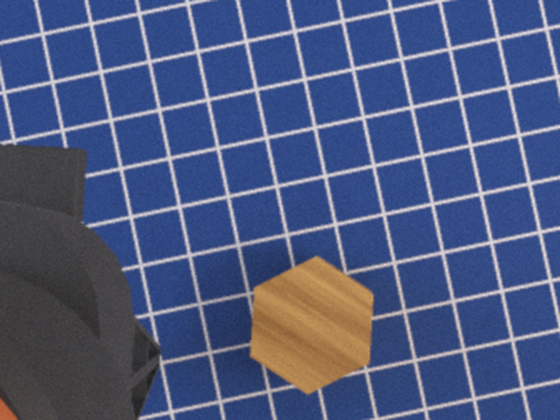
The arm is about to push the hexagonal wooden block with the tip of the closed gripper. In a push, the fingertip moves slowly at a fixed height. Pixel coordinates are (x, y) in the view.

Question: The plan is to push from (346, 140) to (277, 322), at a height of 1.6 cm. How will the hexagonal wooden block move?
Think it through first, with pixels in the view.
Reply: In the view, it goes mostly down.
The center of mass is at (313, 321).
The push's line passes left of the center of mass.
Pushing down, left of the center of mass, turns it counterclockwise.
Answer: It slides, and turns counterclockwise by about 35° (seen from above).
